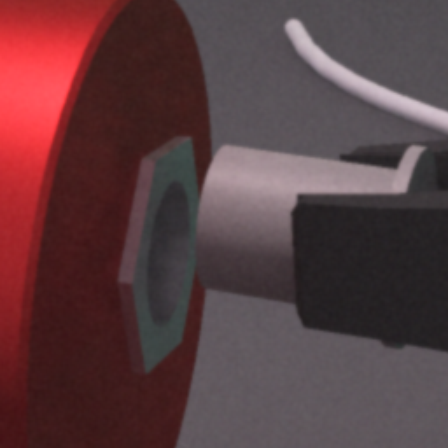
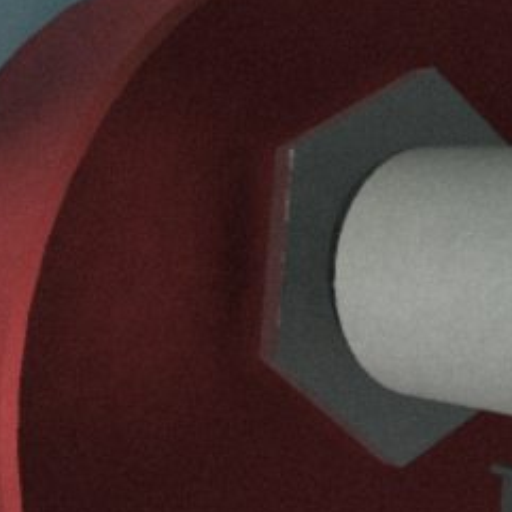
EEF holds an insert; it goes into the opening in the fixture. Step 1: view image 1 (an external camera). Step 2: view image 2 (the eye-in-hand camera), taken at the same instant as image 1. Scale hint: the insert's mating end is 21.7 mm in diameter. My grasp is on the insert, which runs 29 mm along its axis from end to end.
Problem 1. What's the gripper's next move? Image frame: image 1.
Move the insert 6.4 mm down in the image and 2.2 mm away from the camera. Then guide it straight in.
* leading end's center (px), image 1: x=217, y=217
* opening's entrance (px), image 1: x=168, y=254
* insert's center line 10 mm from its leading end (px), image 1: x=283, y=227
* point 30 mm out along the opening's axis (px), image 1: x=369, y=281
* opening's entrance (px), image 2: x=417, y=266
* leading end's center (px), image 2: x=426, y=271
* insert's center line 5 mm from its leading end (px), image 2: x=475, y=275
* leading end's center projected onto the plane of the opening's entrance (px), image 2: x=363, y=266
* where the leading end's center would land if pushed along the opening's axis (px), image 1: x=170, y=211
